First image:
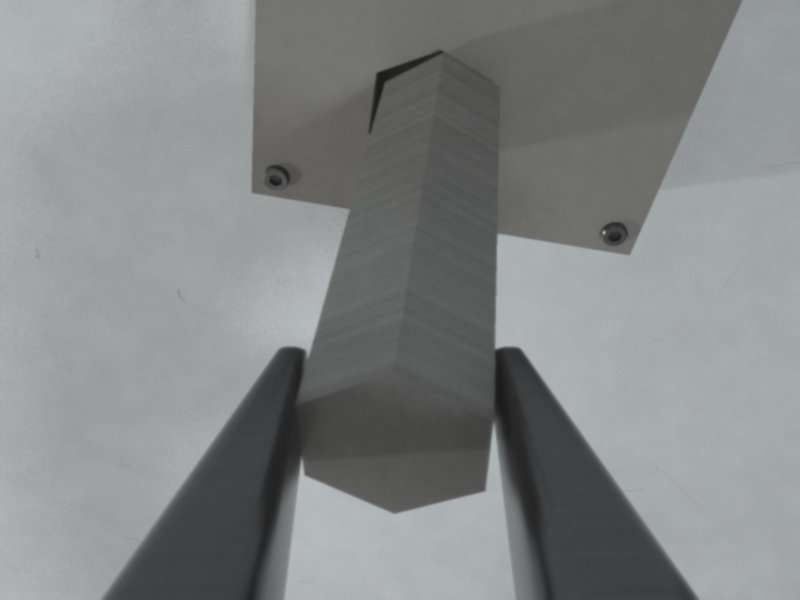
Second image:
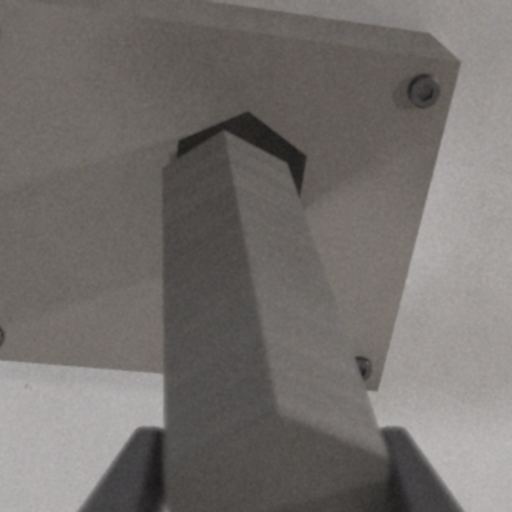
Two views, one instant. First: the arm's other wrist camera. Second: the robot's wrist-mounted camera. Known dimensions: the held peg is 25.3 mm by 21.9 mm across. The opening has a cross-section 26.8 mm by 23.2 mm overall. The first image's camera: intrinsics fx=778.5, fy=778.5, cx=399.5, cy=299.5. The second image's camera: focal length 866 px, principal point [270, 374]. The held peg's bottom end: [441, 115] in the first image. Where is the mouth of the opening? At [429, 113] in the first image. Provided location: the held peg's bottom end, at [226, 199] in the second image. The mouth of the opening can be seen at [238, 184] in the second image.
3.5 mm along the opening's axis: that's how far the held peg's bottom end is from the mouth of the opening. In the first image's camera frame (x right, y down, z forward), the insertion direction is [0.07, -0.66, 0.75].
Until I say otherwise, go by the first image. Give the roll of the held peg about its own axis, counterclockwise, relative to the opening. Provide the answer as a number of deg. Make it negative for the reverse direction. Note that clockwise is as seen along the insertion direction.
9

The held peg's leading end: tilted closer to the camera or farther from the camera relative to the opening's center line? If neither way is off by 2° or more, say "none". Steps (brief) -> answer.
If it were straight, the held peg would be seen about 28° from end-on
It's seen about 27° from end-on
Its tail end leans 28 - 27 = 1° closer to the camera, so its leading end points farther from the camera
Answer: none

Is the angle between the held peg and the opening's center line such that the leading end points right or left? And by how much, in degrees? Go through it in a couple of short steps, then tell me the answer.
Leading end at [441, 115]
50 mm back along its center line: [418, 274]
If it were straight, that would be at [429, 279]
The difference has a component of 11.0 px left
At about 6.82 px/mm, that's 11.0 / 6.82 = 1.6 mm
Its tail end leans asin(1.6 / 50) = 2° that way, so its leading end points right
Answer: 2° right

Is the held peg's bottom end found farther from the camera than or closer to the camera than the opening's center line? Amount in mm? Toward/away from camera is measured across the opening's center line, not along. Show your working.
The first image: leading end at [441, 115], opening at [429, 113]
The second image: leading end at [226, 199], opening at [238, 184]
Let g be the gap along the axis, d the offset away from the first image's camera, and s the offset to the right in the first image
s ≈ 2.3 mm
In the first image it looks 0.1 mm out along the axis: 0.47 g + 0.88 d - 0.01 s = 0.1
In the second image it looks 2.4 mm out along the axis: 0.35 g - 0.93 d - 0.13 s = 2.4
Solving: g = 3.3 mm, d = -1.6 mm
Answer: 1.6 mm closer

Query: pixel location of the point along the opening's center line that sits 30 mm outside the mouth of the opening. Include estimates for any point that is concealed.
[421, 197]

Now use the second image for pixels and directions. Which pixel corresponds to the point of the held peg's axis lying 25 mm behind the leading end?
[236, 261]

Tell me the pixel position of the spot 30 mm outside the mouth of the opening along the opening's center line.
[247, 253]

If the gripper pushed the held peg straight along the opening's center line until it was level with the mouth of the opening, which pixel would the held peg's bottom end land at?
[225, 192]

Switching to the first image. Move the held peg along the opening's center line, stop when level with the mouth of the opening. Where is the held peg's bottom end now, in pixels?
[441, 106]
